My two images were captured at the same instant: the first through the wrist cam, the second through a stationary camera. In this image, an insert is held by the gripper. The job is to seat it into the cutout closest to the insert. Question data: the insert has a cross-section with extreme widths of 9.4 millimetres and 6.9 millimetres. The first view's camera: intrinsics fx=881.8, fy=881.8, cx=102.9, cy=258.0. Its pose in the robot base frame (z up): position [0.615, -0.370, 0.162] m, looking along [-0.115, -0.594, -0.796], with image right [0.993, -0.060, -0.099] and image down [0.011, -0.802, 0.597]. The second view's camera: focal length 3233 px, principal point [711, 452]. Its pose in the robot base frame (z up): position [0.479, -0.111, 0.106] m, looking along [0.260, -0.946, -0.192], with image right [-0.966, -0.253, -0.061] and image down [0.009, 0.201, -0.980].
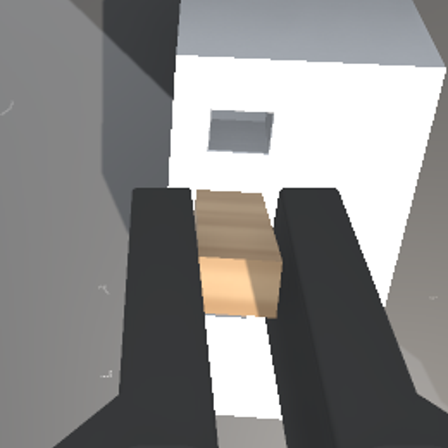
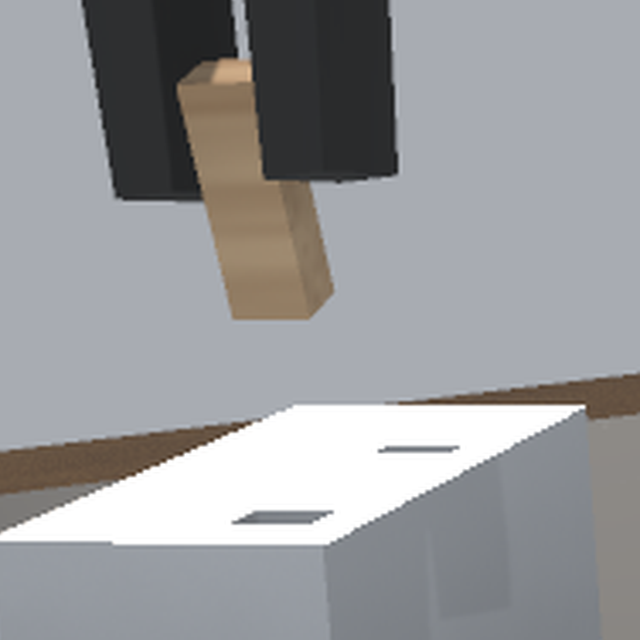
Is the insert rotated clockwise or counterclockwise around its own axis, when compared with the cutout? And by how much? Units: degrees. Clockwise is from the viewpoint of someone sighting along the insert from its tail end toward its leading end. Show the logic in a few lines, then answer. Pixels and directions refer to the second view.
Across its leading end, its midline runs from [245, 306] to [322, 305]
Matched to the cutout, that would run from [245, 306] to [322, 305]
So it's rolled about 0°
=> 0°
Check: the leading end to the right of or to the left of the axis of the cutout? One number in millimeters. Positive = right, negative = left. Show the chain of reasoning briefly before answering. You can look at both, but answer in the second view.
Leading end at [284, 306], cutout at [281, 517]
Gap along the axis ≈ 23.9 mm
Pushed straight in, it lands at [302, 517]
Its miss has a component of 21.3 px right
Scale that way ≈ 8.99 px/mm
Offset = 21.3 / 8.99 = 2.4 mm
=> 2.4
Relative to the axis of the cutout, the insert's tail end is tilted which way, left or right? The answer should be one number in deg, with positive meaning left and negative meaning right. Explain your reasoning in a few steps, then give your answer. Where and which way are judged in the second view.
Leading end at [284, 306]
20 mm back along its center line: [244, 138]
If it were straight, that would be at [268, 125]
The difference has a component of 24.4 px left
At about 9.28 px/mm, that's 24.4 / 9.28 = 2.6 mm
Its tail end leans asin(2.6 / 20) = 7° that way, so its leading end points right
=> 7
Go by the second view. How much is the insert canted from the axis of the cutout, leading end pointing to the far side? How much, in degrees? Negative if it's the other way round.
14
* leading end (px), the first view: [227, 214]
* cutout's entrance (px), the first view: [240, 132]
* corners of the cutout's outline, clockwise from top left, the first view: [211, 110], [273, 113], [268, 153], [208, 150]
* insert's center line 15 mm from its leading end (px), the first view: [232, 249]
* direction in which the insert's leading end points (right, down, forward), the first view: [0.09, -0.35, 0.93]
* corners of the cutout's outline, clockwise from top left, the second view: [225, 524], [255, 509], [335, 510], [306, 525]
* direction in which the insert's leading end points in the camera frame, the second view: [0.15, 0.88, 0.44]
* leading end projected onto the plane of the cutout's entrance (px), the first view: [225, 133]
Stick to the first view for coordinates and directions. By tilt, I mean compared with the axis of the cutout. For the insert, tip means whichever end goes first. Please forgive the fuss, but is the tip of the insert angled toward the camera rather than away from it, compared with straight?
No
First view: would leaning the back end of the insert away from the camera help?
yes
